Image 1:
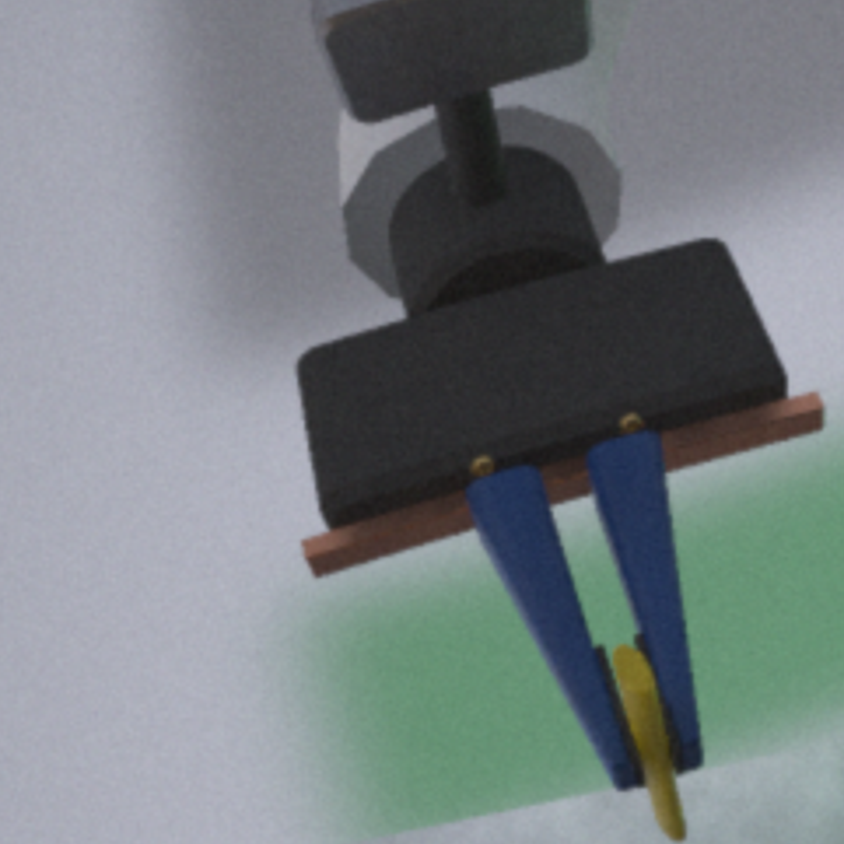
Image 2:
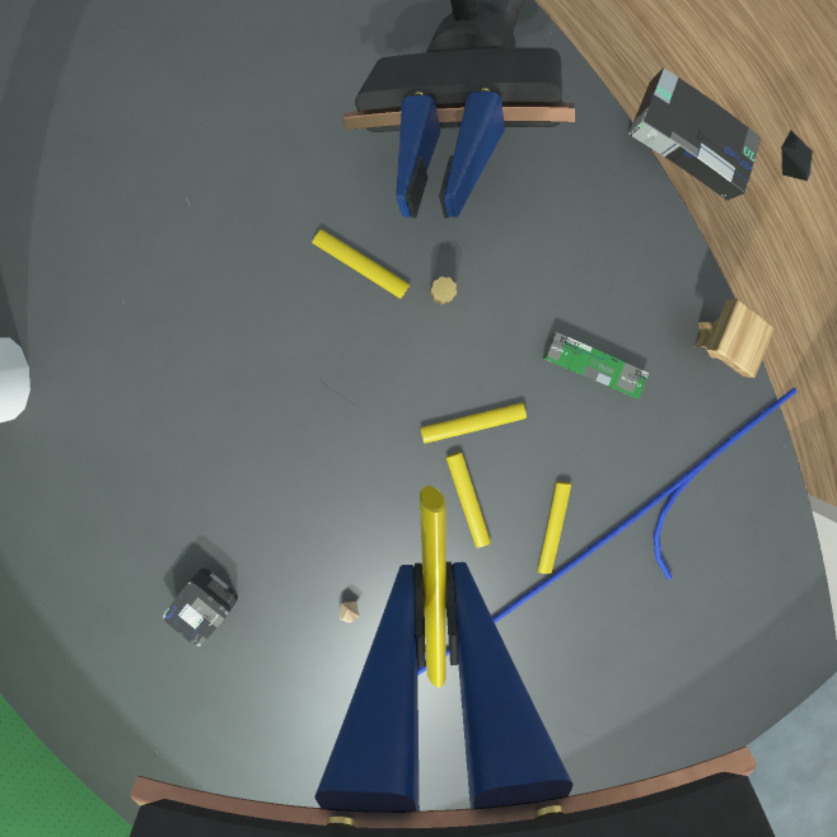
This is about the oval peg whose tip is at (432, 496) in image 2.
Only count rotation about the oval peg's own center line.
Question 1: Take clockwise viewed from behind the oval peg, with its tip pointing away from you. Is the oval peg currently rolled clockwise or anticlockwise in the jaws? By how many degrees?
11° clockwise

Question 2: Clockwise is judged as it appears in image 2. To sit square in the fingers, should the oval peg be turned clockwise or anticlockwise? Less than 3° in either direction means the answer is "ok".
clockwise

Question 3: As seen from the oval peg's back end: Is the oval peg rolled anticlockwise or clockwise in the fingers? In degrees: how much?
11° clockwise
